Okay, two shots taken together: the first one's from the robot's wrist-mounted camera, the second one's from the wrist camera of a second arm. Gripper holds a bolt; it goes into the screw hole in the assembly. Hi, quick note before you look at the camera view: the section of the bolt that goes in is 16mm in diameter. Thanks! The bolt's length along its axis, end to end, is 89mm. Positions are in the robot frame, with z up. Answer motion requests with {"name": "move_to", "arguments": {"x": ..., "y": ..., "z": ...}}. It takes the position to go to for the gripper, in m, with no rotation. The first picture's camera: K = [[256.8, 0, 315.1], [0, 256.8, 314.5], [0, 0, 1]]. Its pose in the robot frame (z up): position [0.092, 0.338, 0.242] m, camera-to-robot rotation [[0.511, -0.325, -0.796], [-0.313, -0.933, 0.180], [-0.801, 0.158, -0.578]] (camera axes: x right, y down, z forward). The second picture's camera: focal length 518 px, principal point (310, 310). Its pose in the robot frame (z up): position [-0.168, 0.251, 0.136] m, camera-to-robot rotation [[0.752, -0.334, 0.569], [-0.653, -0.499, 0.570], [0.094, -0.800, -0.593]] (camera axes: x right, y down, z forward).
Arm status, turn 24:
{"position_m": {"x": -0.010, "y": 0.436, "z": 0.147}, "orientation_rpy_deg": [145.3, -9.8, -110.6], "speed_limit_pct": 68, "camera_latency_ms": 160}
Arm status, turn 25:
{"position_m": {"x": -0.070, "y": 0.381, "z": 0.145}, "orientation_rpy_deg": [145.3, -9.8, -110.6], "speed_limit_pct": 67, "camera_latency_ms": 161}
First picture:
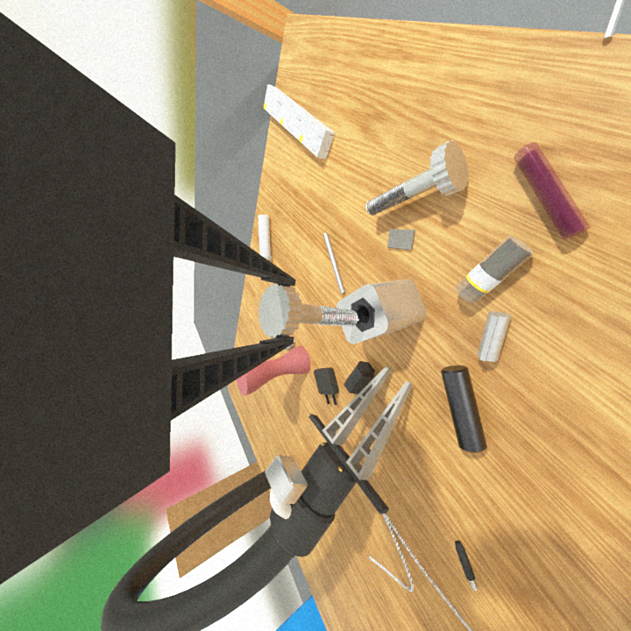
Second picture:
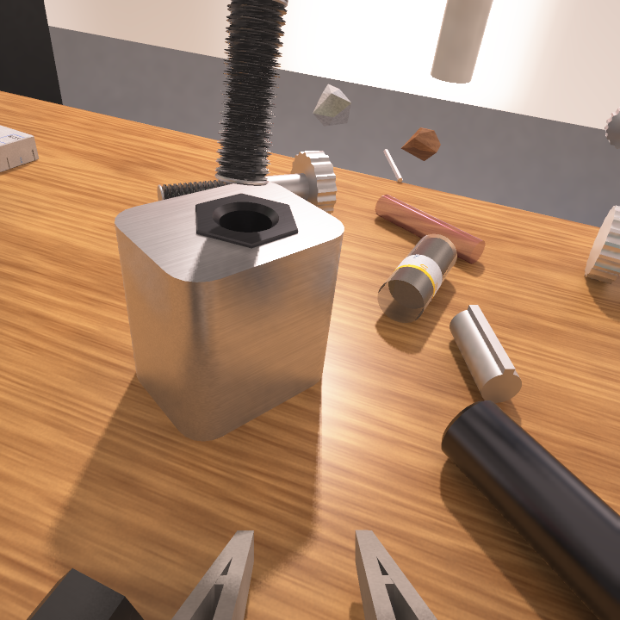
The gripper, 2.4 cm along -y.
{"name": "move_to", "arguments": {"x": -0.070, "y": 0.357, "z": 0.145}}
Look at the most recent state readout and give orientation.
[145.3, -9.8, -110.6]
